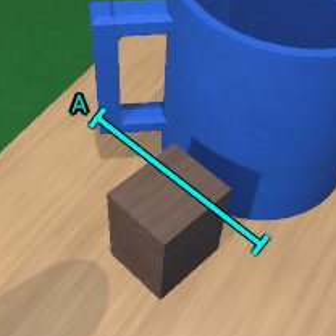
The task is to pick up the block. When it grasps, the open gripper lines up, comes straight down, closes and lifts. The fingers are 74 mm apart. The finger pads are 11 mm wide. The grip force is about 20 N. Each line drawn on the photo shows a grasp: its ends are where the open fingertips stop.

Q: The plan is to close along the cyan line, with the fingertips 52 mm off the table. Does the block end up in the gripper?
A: No.
